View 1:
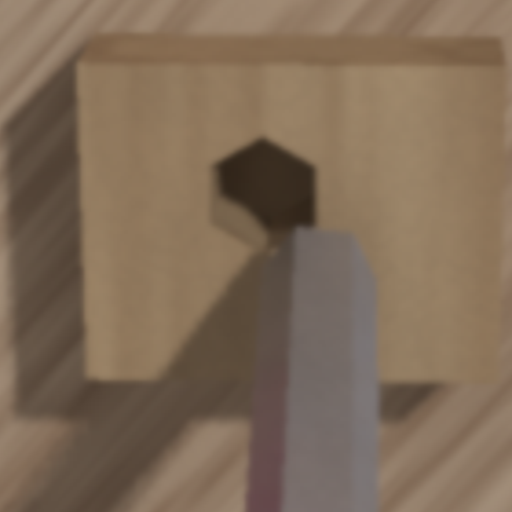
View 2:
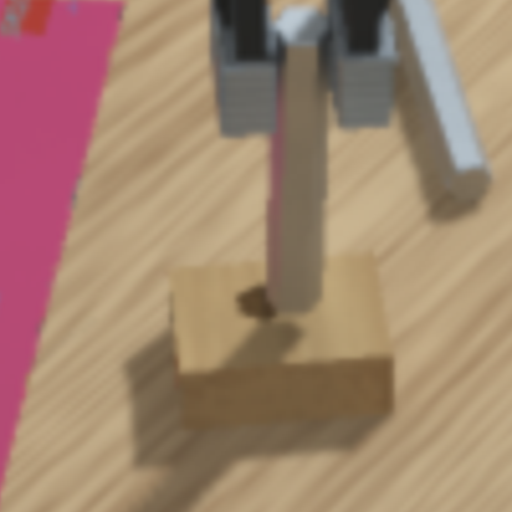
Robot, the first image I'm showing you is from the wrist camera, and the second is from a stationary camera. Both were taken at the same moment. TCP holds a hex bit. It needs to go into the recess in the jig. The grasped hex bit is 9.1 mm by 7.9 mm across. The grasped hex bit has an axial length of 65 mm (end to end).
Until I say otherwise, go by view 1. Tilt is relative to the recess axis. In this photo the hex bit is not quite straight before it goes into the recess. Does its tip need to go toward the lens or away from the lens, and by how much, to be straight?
Away from the lens, 12°
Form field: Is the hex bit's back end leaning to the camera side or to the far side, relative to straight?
The back end leans 12° to the far side.
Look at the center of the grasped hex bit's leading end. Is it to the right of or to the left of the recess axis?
Right
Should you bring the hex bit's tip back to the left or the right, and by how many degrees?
The right, 3°
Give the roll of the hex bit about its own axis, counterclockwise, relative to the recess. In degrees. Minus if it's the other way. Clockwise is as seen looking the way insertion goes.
24
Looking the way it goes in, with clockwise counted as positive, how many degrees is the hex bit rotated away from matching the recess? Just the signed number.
-24
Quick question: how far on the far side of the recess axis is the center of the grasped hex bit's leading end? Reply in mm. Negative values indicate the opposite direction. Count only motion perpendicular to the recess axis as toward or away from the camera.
4.2
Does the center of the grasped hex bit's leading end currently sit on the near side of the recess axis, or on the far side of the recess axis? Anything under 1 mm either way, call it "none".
Far side
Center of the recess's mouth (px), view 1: [263, 195]
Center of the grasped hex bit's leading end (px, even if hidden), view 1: [319, 270]
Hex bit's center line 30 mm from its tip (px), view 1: [313, 481]
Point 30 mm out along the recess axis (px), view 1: [240, 306]
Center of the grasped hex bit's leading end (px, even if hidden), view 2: [294, 298]
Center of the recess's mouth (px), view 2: [263, 302]
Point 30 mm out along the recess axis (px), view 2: [258, 154]
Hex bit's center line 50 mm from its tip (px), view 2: [299, 91]
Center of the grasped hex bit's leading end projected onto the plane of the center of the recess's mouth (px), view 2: [294, 319]
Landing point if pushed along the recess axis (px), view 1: [320, 255]
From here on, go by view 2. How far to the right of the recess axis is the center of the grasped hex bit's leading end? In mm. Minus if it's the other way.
5.0
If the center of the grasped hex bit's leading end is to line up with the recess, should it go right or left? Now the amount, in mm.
Left, 5.0 mm
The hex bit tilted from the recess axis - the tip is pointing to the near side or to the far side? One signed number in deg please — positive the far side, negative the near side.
12
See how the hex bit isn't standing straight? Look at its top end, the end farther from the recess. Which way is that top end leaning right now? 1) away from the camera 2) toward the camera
2
